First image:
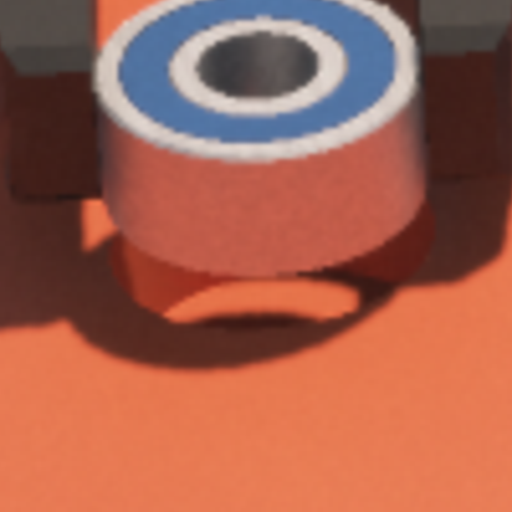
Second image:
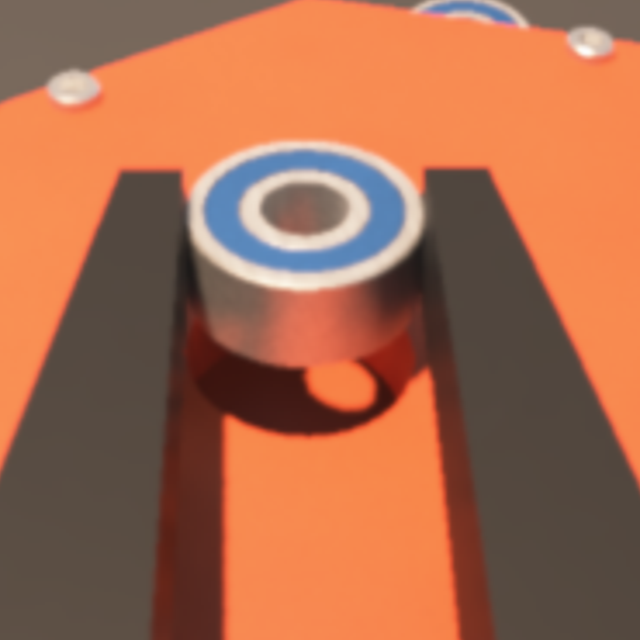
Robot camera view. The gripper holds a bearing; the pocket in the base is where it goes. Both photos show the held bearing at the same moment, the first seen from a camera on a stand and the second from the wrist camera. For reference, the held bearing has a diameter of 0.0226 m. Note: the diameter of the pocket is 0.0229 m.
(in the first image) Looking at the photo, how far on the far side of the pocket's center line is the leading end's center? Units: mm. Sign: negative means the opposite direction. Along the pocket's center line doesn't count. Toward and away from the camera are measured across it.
-2.6
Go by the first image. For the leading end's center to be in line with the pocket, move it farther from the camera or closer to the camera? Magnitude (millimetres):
farther, 2.6 mm
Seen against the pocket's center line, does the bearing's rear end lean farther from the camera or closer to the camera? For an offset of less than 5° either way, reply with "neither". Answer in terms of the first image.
neither
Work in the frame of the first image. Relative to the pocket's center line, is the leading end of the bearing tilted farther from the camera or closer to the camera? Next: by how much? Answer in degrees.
farther, 3°
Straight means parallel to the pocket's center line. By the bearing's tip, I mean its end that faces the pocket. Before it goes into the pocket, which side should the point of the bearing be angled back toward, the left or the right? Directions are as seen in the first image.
It should be angled back toward the right.
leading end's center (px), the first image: (264, 183)
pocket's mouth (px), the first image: (273, 240)
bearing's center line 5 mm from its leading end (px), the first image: (261, 123)
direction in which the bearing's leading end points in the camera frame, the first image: [-0.02, 0.83, 0.55]
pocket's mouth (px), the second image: (300, 352)
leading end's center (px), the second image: (303, 287)
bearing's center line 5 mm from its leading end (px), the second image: (304, 247)
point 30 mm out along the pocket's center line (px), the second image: (322, 108)
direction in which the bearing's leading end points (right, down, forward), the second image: [0.01, 0.80, 0.60]
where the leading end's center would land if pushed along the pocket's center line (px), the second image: (299, 333)
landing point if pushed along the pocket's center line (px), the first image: (274, 260)
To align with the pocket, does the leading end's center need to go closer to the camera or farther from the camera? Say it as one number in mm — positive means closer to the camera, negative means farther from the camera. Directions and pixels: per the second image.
2.6
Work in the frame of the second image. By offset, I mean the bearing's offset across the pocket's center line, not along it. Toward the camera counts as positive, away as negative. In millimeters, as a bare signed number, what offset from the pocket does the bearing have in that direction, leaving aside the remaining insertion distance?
-2.6
